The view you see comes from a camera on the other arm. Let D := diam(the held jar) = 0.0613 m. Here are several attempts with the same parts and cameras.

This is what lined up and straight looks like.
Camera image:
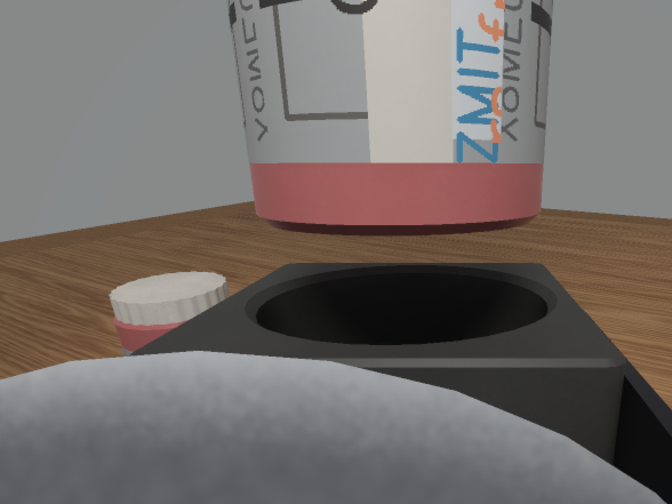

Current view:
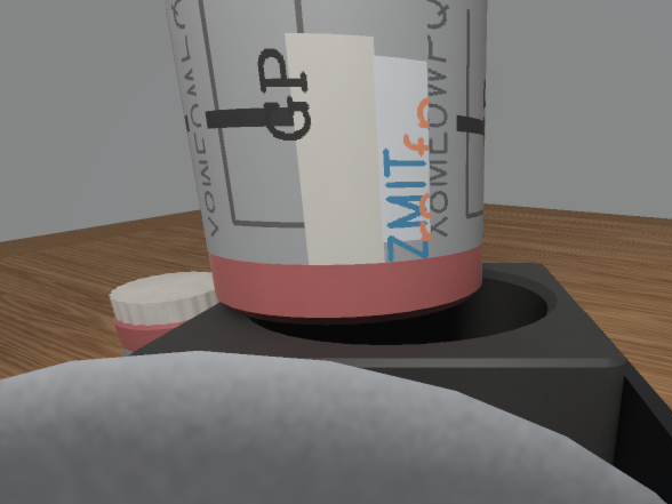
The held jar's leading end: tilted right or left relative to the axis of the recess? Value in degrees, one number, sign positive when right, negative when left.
0.0
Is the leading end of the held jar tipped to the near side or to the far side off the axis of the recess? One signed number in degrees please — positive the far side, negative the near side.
0.0

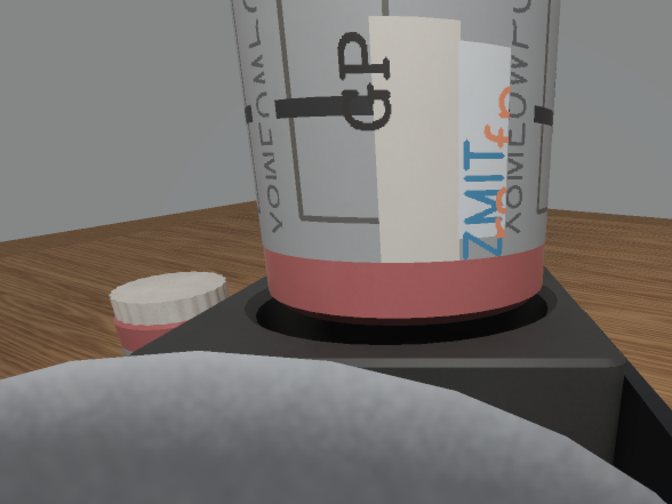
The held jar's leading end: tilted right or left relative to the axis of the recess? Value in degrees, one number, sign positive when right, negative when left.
-0.1
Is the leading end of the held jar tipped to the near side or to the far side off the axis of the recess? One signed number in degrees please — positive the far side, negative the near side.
0.2

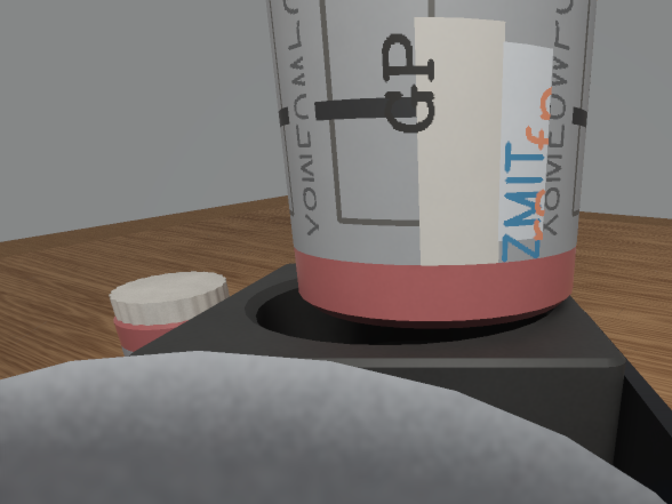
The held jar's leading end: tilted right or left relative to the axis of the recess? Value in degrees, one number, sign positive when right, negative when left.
0.0
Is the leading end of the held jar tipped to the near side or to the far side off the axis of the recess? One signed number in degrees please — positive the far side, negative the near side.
0.0

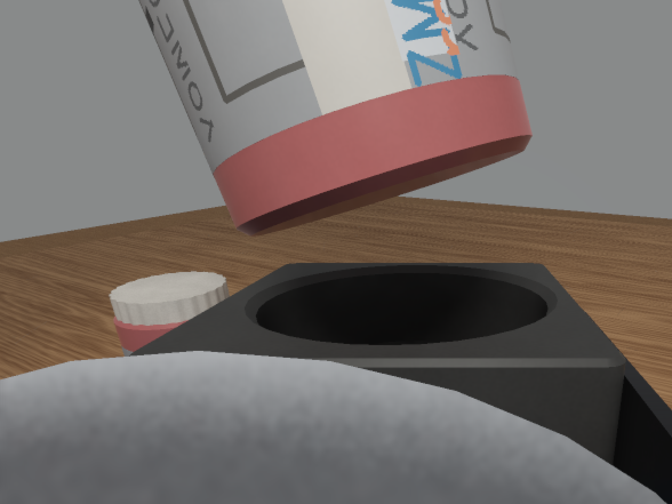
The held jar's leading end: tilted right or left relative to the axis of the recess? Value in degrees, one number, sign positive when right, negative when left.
16.4
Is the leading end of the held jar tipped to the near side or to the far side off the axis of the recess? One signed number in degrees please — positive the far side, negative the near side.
-4.9

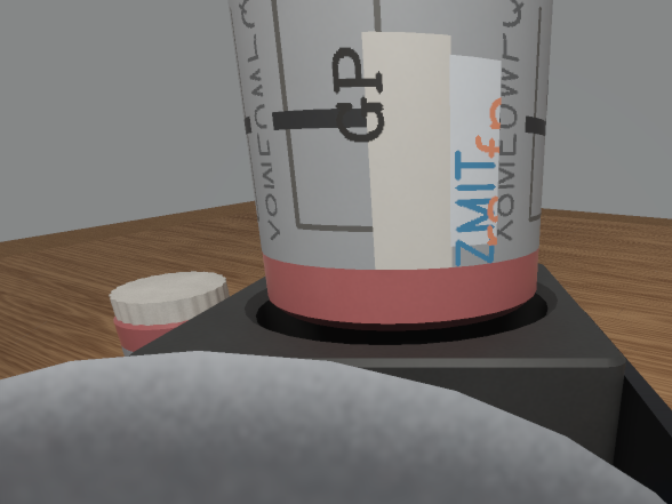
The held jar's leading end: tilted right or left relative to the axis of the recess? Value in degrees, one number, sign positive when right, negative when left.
0.0
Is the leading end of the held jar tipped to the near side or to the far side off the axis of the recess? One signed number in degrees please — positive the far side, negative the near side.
0.0

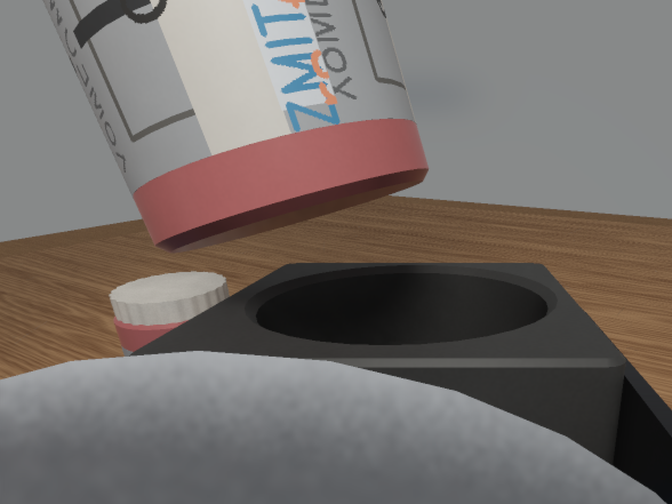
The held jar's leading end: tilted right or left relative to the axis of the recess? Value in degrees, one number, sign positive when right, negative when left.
14.8
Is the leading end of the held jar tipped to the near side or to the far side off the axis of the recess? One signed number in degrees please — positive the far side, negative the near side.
-6.4

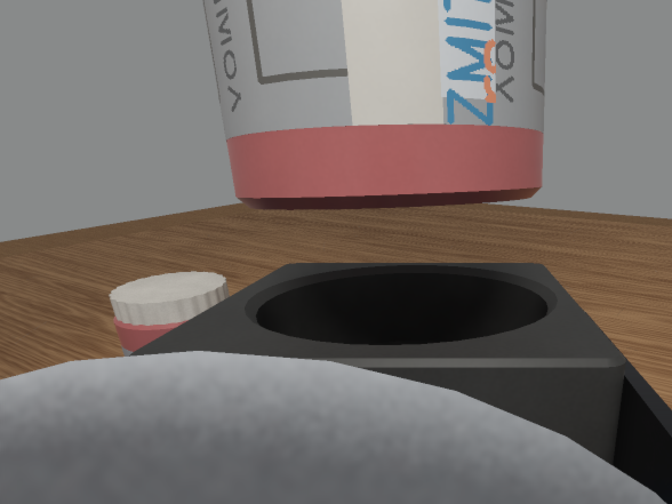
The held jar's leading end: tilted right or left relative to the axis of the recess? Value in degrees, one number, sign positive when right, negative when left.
1.6
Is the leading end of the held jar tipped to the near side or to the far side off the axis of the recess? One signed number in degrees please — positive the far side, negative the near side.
-1.5
